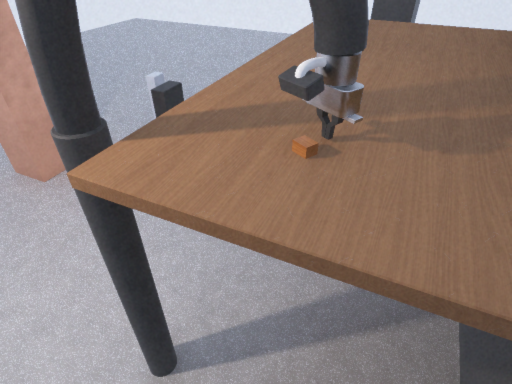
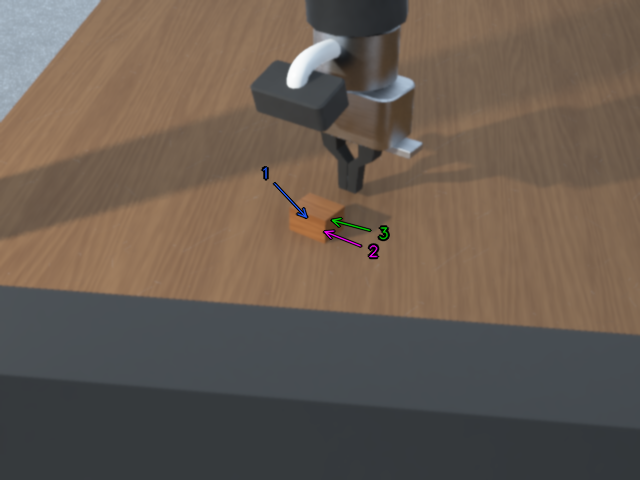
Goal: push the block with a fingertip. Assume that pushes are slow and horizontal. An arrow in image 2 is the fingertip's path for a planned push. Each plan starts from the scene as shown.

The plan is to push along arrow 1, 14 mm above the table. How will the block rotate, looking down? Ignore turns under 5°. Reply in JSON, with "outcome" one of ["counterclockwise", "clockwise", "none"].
{"outcome": "counterclockwise"}

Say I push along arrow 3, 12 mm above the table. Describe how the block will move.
It slides along with almost no turn.
